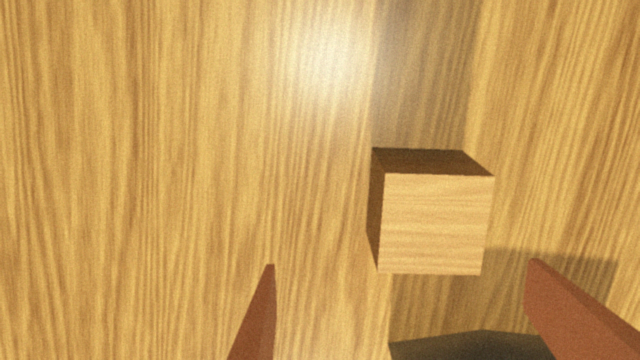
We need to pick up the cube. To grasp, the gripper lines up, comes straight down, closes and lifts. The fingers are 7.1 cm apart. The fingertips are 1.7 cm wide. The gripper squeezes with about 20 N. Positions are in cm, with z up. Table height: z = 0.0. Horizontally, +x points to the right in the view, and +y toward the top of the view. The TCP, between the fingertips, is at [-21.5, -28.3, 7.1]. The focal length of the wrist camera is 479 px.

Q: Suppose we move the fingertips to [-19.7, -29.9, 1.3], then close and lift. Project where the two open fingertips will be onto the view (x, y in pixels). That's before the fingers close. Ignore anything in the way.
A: [330, 248] and [502, 244]

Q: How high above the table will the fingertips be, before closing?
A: 1.3 cm

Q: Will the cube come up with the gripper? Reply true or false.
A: true

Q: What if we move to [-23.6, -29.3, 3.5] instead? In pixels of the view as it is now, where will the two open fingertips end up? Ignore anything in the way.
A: [226, 260] and [423, 256]

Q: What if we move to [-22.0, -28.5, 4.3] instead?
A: [266, 250] and [473, 245]
